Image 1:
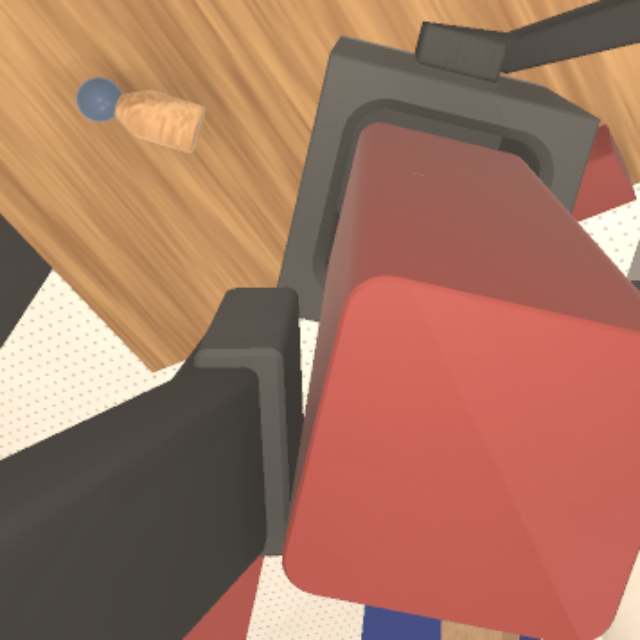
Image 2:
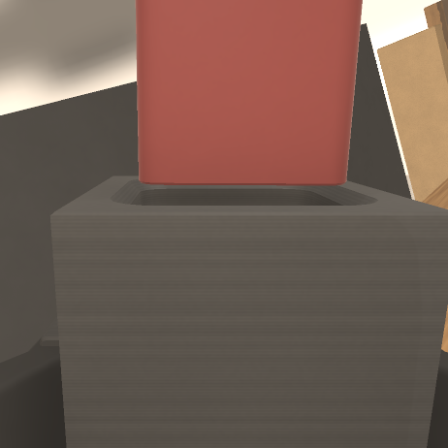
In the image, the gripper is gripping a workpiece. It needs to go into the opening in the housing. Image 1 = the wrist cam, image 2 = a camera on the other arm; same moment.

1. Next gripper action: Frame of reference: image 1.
It's lined up and straight, so guide it straight in.
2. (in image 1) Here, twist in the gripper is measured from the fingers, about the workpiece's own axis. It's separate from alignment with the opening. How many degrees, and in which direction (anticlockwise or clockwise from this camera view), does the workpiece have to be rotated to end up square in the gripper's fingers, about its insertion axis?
15°, anticlockwise
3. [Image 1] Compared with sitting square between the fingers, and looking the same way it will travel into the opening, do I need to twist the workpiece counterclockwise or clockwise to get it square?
counterclockwise
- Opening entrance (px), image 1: [431, 218]
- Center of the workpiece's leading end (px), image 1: [426, 220]
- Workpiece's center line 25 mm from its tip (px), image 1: [437, 266]
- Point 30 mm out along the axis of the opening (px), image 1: [446, 276]
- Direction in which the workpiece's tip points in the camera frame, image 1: [-0.02, -0.24, 0.97]
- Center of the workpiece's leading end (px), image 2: [233, 175]
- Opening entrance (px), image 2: [233, 188]
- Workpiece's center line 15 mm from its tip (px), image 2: [236, 79]
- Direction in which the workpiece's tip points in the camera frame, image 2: [0.00, 0.97, 0.24]
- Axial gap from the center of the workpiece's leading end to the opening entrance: 2.0 mm
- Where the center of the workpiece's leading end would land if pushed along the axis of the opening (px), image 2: [233, 187]
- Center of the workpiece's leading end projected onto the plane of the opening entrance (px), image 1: [426, 217]
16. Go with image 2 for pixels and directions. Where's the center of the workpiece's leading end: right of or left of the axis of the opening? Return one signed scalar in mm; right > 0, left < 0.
-0.1
